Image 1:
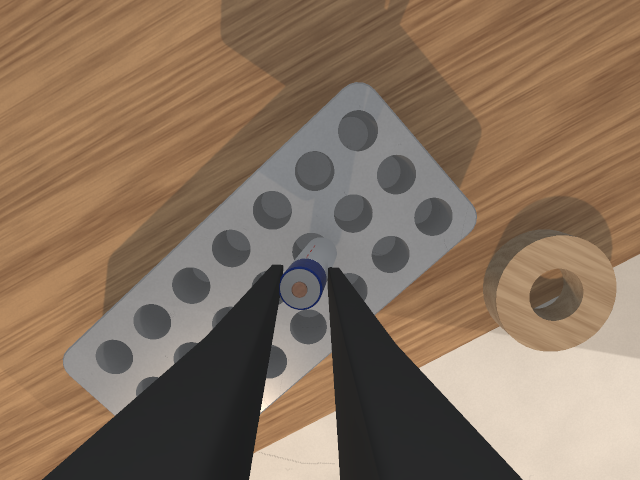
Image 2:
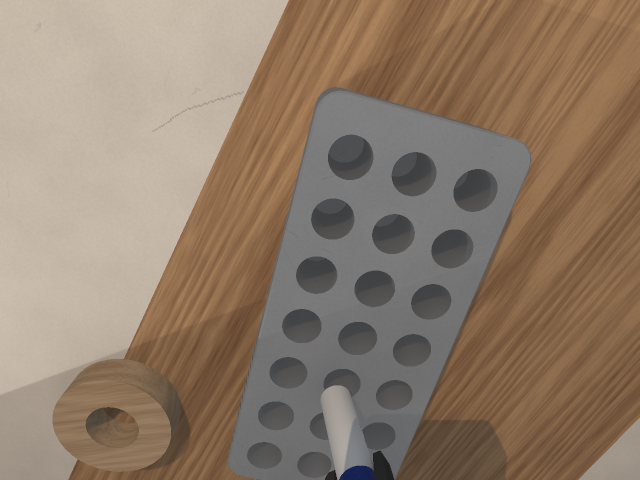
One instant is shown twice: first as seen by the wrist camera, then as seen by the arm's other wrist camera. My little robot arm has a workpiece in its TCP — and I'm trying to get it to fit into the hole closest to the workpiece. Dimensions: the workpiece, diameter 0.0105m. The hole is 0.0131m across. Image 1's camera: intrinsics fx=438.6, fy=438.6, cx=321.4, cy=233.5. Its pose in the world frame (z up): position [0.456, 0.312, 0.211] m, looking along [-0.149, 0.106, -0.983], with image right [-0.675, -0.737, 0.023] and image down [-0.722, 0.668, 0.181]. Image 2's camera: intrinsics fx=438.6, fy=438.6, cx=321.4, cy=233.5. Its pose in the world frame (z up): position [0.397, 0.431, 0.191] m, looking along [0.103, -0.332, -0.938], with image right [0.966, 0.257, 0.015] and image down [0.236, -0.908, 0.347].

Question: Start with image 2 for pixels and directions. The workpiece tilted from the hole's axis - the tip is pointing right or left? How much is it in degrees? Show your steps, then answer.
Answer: Tip at [335, 397]
30 mm back along its center line: [354, 468]
If it were straight, that would be at [340, 472]
The difference has a component of 14.3 px right
At about 3.6 px/mm, that's 14.3 / 3.6 = 4.0 mm
Its back end leans asin(4.0 / 30) = 8° that way, so its tip points left
Final answer: Left, 8°

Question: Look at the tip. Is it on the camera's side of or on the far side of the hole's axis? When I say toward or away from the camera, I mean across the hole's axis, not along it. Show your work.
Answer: Image 2: tip at [335, 397], hole at [342, 384]
Image 1: tip at [321, 252], hole at [311, 251]
Let g be the gap along the axis, d the offset away from image 2's camera, and s the offset to the right in image 2
s ≈ -2.6 mm
In image 2 it looks 4.1 mm out along the axis: 0.63 g + 0.77 d + 0.01 s = 4.1
In image 1 it looks 0.3 mm out along the axis: 0.22 g - 0.86 d - 0.46 s = 0.3
Solving: g = 4.0 mm, d = 2.1 mm
Final answer: Far side

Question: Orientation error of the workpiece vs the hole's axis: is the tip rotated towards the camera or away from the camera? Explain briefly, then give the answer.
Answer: If it were straight, the workpiece would be seen about 41° from end-on
It's seen about 39° from end-on
Its back end leans 41 - 39 = 2° towards the camera, so its tip points away from the camera
Final answer: Away

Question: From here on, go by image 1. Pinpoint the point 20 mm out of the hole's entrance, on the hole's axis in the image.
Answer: [311, 266]

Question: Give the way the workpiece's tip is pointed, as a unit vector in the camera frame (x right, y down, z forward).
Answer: [0.11, -0.15, 0.98]

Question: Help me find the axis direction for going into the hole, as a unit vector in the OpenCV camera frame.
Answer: [-0.02, -0.18, 0.98]

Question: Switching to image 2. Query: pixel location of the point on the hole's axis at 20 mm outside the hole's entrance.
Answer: [345, 427]

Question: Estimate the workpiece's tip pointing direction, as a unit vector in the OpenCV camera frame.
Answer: [-0.14, -0.30, 0.94]

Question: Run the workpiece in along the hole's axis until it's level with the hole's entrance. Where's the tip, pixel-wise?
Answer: [334, 389]

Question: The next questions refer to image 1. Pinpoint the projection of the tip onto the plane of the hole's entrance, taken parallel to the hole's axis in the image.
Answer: [320, 250]

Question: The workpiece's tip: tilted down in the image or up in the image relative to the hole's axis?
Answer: Down

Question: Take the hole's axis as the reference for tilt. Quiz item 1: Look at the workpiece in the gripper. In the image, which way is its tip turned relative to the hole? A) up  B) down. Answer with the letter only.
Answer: B
